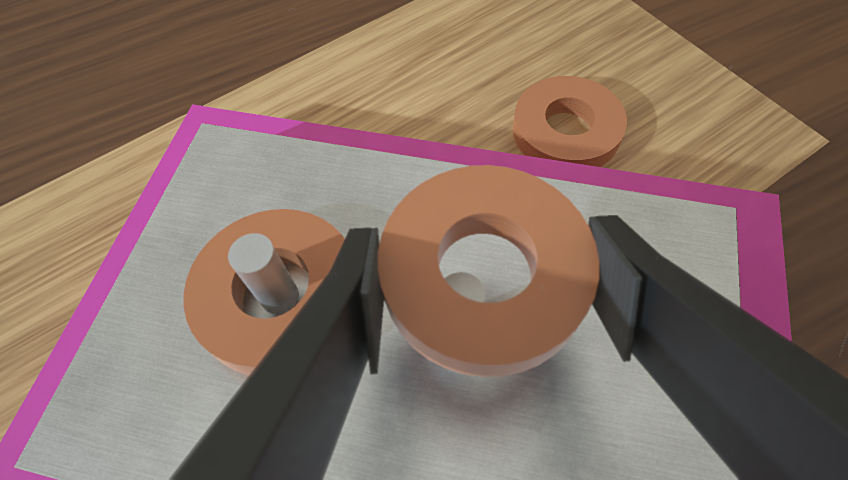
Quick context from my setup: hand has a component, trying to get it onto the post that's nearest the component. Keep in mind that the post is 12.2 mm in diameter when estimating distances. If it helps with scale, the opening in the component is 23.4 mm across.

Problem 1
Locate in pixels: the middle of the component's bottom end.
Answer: (484, 274)

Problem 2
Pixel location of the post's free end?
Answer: (461, 293)

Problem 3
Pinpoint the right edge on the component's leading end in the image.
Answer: (587, 284)

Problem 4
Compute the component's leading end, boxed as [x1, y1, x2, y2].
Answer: [382, 188, 587, 376]

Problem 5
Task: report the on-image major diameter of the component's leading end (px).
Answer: 206

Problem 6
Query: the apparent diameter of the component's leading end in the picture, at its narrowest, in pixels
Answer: 187

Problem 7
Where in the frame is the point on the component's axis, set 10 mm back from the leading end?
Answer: (487, 257)

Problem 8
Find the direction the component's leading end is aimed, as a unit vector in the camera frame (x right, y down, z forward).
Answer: [0.03, 0.46, 0.89]

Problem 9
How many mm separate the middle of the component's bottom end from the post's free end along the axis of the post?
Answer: 3 mm

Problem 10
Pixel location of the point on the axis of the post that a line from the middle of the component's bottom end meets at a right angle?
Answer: (461, 288)

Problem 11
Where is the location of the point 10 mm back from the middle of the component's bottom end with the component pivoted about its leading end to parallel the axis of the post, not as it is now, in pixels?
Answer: (486, 256)

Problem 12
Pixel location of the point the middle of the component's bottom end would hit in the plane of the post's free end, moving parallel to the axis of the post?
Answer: (483, 280)

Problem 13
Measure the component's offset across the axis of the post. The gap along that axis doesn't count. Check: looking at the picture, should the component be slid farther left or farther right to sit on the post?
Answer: Farther left

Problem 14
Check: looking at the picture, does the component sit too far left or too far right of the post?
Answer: Too far right

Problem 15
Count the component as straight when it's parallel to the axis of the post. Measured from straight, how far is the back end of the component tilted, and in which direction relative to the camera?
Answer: 2°, toward the camera

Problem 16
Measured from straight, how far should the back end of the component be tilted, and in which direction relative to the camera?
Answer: 2°, away from the camera

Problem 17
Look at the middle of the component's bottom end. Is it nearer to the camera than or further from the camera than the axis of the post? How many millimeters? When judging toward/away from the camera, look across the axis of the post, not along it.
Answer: 4 mm further

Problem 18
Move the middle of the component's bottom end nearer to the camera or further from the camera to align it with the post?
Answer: Nearer
